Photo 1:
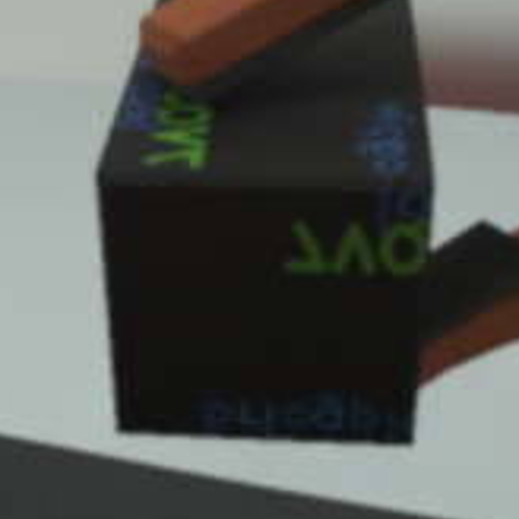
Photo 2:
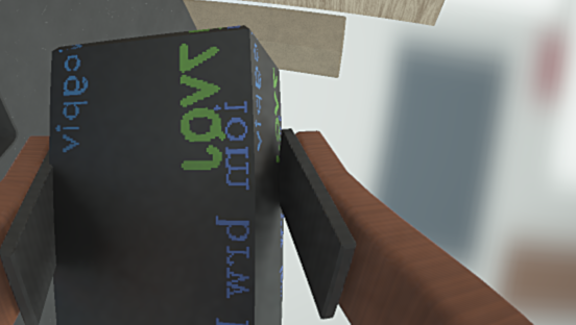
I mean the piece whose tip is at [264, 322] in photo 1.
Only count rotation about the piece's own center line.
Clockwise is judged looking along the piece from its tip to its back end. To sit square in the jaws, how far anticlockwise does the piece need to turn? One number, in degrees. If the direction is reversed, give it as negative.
21
